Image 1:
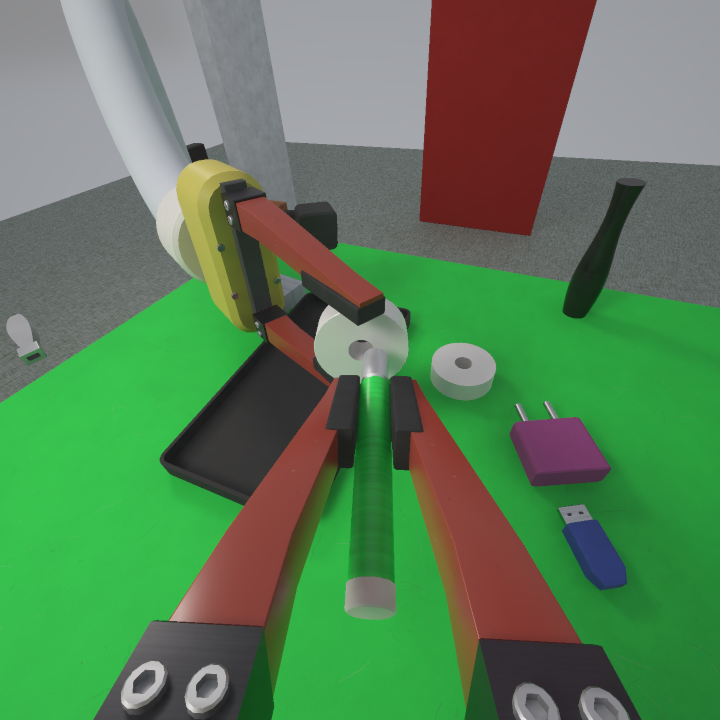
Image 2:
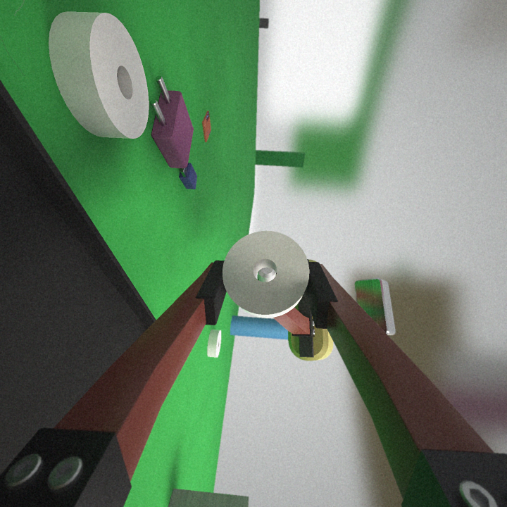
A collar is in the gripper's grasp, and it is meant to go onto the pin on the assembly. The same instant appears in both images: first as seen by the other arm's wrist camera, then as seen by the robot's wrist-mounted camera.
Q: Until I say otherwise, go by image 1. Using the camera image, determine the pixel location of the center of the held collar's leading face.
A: (361, 350)
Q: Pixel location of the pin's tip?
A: (375, 354)
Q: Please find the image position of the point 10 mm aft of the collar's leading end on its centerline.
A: (361, 338)
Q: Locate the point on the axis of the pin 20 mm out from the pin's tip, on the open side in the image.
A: (376, 328)
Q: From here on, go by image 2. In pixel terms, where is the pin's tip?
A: (266, 267)
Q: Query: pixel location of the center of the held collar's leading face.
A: (266, 277)
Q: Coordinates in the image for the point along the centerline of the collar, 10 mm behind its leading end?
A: (265, 273)
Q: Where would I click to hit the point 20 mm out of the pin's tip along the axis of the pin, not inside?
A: (267, 256)
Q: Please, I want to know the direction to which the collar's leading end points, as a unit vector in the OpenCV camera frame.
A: [0.11, 0.34, 0.93]
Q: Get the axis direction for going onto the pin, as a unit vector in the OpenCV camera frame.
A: [0.04, 0.36, 0.93]
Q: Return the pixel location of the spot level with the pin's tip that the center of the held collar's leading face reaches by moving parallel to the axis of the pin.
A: (266, 278)
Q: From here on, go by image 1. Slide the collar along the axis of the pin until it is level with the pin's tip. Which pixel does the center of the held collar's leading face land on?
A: (361, 354)
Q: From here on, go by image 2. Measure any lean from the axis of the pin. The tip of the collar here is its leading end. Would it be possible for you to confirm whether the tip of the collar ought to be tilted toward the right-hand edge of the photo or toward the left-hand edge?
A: It ought to be tilted toward the left-hand edge.
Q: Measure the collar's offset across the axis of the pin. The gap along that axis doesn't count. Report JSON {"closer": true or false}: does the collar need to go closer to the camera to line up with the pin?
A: {"closer": false}
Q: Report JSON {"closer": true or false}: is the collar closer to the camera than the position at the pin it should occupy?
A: {"closer": true}
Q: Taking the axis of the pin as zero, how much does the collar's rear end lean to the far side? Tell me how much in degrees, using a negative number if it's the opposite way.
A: -1
